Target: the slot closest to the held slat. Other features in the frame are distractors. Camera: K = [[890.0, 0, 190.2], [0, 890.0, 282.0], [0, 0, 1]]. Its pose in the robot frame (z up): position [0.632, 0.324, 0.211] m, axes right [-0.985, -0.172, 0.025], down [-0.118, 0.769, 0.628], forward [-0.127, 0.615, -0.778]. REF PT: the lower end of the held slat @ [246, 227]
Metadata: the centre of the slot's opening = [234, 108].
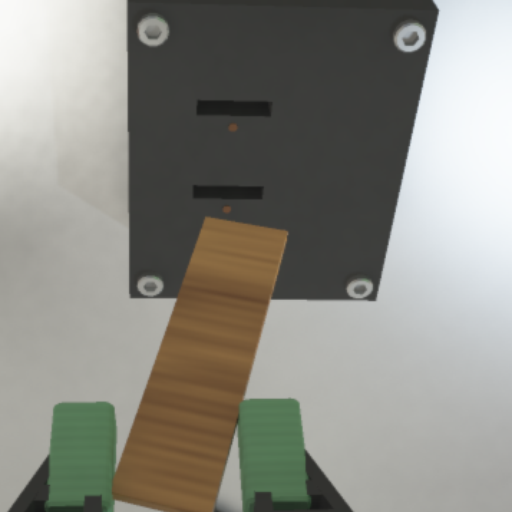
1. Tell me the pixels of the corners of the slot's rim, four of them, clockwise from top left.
[197, 99], [272, 101], [270, 116], [196, 115]

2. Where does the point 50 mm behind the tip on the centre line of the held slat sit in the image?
[173, 463]

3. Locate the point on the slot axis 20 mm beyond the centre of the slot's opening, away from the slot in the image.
[240, 154]

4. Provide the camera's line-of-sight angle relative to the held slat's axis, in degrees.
47.9°

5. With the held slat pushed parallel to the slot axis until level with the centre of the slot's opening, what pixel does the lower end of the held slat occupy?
[231, 108]

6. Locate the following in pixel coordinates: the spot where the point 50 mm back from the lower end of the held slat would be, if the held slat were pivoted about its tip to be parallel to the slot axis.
[272, 432]

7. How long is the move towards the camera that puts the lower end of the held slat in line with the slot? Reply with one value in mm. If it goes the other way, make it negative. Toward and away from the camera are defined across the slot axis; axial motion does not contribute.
-0.2

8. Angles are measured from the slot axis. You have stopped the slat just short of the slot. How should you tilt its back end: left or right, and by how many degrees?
Right, 17.9°

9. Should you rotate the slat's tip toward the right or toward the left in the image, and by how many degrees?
Toward the left, 17.9°

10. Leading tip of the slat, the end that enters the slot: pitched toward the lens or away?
Toward the lens

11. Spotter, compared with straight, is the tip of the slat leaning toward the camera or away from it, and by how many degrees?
Toward the camera, 9.4°

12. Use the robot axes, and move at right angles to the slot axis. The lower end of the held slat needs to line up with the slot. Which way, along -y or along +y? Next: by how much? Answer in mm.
0.0 mm

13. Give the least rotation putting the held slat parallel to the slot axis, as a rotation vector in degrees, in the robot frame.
[14, -14, 0]

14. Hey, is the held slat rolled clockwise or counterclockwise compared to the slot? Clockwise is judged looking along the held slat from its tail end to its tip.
Counterclockwise

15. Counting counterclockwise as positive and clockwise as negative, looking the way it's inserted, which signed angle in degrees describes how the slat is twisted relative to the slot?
2.2°

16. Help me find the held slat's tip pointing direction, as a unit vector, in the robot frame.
[-0.24, -0.24, -0.94]
